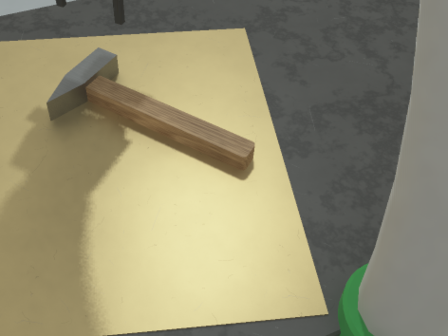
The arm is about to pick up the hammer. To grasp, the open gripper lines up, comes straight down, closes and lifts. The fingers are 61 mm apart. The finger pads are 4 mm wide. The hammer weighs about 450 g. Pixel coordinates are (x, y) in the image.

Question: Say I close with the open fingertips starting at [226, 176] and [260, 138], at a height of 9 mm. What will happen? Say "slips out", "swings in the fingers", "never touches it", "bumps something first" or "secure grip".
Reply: swings in the fingers
